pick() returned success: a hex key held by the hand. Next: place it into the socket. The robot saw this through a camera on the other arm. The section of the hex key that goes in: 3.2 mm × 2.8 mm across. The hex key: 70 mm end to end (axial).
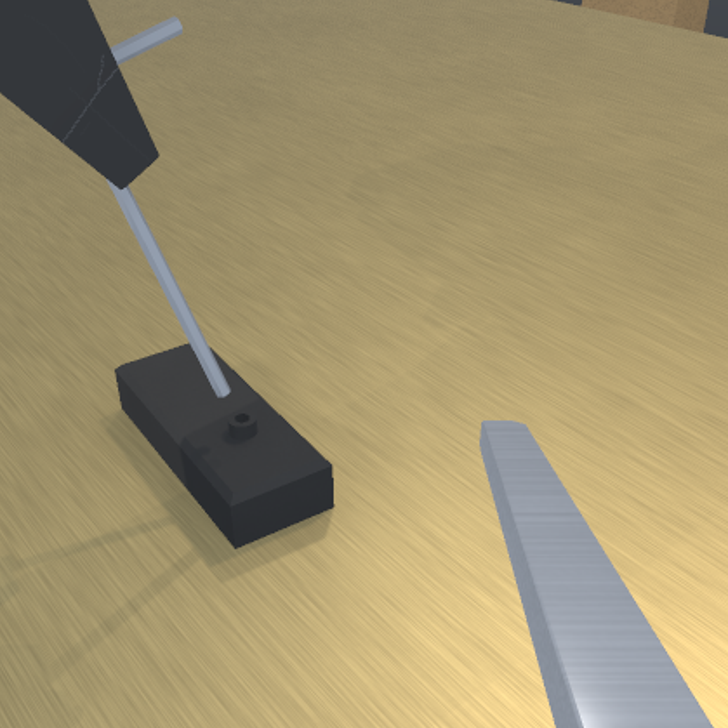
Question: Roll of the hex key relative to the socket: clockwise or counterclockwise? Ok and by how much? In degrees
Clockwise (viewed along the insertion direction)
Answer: Hard to tell from this view: somewhere between 33° clockwise and 15° counterclockwise. I'd look again from closer, or from another side.
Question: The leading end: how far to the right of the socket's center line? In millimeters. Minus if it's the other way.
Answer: -3
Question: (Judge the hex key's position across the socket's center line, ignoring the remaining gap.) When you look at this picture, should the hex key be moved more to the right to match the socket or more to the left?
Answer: right
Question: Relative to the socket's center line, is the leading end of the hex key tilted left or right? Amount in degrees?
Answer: 19° right
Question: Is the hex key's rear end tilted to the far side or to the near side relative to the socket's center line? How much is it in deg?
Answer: 9° to the far side
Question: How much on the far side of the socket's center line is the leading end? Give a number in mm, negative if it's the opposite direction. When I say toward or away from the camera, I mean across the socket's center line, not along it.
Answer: -1
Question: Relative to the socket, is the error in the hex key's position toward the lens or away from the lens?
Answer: Toward the lens
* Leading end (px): (224,394)
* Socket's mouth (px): (242,418)
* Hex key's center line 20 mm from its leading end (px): (182,312)
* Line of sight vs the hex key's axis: 67°
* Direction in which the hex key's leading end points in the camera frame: [0.38, 0.80, 0.46]
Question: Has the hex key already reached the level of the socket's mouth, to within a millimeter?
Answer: No
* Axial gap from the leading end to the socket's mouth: 8 mm
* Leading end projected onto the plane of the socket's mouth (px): (227,423)
